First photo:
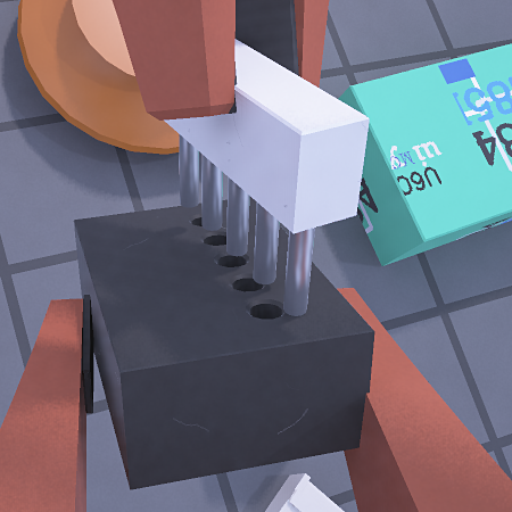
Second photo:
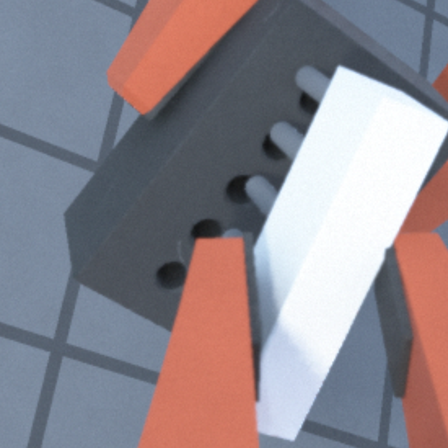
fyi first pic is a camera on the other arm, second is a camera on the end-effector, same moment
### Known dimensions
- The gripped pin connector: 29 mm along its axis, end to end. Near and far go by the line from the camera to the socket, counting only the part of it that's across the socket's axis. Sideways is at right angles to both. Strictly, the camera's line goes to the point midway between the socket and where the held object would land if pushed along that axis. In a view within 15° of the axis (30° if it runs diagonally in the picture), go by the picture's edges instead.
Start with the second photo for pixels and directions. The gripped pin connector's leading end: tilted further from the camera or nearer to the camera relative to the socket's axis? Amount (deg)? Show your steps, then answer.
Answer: Leading end at [256, 186]
20 mm back along its center line: [309, 246]
If it were straight, that would be at [293, 264]
The difference has a component of 8.3 px nearer to the camera
At about 7.01 px/mm, that's 8.3 / 7.01 = 1.2 mm
Its back end leans asin(1.2 / 20) = 3° that way, so its leading end points further from the camera
=> 3 degrees further

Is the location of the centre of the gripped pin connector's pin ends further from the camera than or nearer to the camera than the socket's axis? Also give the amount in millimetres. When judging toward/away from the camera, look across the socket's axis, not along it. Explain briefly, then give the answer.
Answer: The second photo: leading end at [256, 186], socket at [243, 191]
The first photo: leading end at [236, 250], socket at [231, 259]
Let g be the gap along the axis, d the offset away from the second photo's camera, and s the offset to the right in the second photo
s ≈ 1.9 mm
In the second photo it looks 0.2 mm out along the axis: 0.5 g + 0.86 d - 0.01 s = 0.2
In the first photo it looks 1.3 mm out along the axis: 0.89 g + 0.09 d - 0.44 s = 1.3
Solving: g = 2.5 mm, d = -1.2 mm
=> 1.2 mm nearer

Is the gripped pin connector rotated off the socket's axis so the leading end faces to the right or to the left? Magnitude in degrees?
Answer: 7 degrees left

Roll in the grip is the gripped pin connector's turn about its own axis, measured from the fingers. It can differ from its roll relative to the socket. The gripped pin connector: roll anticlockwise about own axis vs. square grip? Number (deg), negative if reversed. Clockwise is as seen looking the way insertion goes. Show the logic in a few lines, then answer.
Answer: Across its leading end, its midline runs from [204, 300] to [311, 67]
Square in the fingers, that would run from [257, 303] to [256, 59]
So it's rolled about 26° clockwise
=> -26

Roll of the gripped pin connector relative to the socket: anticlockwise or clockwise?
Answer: anticlockwise

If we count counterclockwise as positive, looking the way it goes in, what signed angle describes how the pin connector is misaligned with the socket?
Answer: 12°
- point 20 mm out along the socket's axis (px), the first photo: [230, 134]
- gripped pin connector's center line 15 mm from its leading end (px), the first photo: [239, 161]
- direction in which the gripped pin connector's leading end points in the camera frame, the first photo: [0.04, 0.82, 0.57]
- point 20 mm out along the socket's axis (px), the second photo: [277, 267]
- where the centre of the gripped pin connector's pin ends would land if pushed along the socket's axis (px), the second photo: [252, 178]
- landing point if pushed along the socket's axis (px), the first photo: [236, 265]

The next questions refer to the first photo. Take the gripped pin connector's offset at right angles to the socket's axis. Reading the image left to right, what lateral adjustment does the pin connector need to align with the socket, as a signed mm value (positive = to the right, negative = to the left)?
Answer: -0.8 mm

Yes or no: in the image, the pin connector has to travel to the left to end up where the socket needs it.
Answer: Yes
